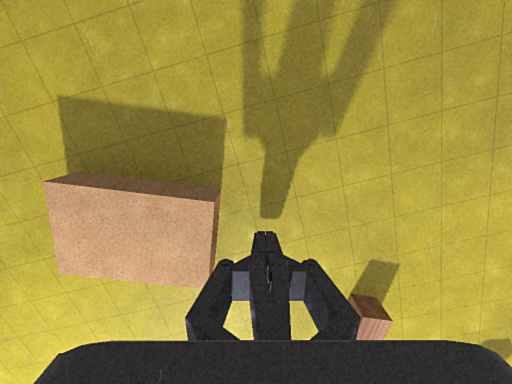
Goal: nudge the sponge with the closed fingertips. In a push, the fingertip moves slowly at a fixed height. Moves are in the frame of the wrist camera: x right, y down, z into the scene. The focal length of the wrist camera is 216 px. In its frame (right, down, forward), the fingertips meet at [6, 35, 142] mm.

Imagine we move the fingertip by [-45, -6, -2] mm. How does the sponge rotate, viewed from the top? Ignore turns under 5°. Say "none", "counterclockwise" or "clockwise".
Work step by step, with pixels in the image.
The push goes from [264, 244] to [196, 236].
In the image, it goes mostly left.
The center of mass is at [143, 229].
The push's line passes through the center of mass.
Pushing left, through the center of mass, slides it with almost no turn.
Answer: none
